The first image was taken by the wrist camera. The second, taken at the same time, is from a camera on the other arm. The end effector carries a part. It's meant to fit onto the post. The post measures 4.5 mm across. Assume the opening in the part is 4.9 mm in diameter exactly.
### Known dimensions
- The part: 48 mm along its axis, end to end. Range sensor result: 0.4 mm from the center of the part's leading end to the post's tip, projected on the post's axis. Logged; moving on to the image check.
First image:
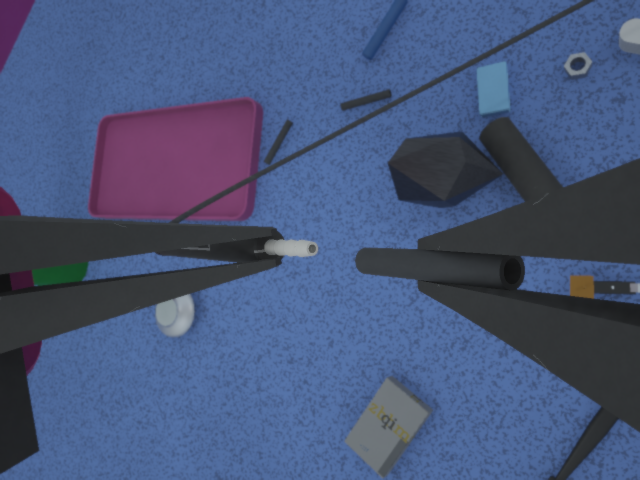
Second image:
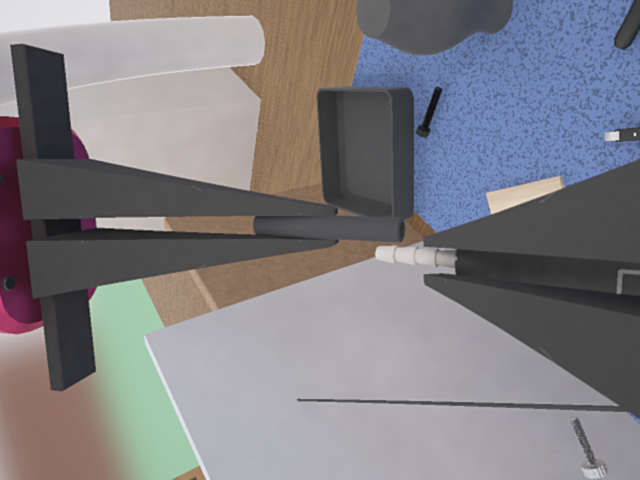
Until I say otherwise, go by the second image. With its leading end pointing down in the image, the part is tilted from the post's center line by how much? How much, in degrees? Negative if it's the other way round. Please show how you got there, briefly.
Leading end at (402, 229)
30 mm back along its center line: (307, 226)
If it were straight, that would be at (311, 225)
The difference has a component of 1.6 px down in the image
At about 3.22 px/mm, that's 1.6 / 3.22 = 0.5 mm
Its tail end leans asin(0.5 / 30) = 1° that way, so its leading end points up in the image
=> -1

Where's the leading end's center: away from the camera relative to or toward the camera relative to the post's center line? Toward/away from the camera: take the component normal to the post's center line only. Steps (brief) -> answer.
The second image: leading end at (402, 229), post at (378, 253)
The first image: leading end at (365, 260), post at (312, 248)
Let g be the gap along the axis, d the offset away from the second image's camera, and s the offset downward in the second image
s ≈ -6.6 mm
In the second image it looks -6.1 mm out along the axis: 0.91 g - 0.41 d - 0.01 s = -6.1
In the first image it looks 14.5 mm out along the axis: 0.57 g + 0.8 d - 0.19 s = 14.5
Solving: g = 0.5 mm, d = 16.2 mm
=> Away

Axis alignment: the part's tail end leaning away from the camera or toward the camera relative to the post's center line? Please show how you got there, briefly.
Leading end at (402, 229)
30 mm back along its center line: (307, 226)
If it were straight, that would be at (311, 225)
The difference has a component of 4.3 px toward the camera
At about 1.7 px/mm, that's 4.3 / 1.7 = 2.5 mm
Its tail end leans asin(2.5 / 30) = 5° that way, so its leading end points away from the camera
=> Toward

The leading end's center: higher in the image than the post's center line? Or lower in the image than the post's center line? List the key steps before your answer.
Leading end at (402, 229), post at (378, 253)
Gap along the axis ≈ 0.4 mm
Pushed straight on, it lands at (403, 229)
Its miss has a component of 24.7 px up in the image
Scale that way ≈ 3.73 px/mm
Offset = 24.7 / 3.73 = 6.6 mm
=> Higher
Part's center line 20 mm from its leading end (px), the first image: (414, 264)
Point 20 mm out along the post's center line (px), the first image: (363, 250)
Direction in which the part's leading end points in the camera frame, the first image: [-0.51, -0.01, 0.86]
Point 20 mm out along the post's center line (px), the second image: (311, 248)
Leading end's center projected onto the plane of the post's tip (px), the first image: (364, 260)
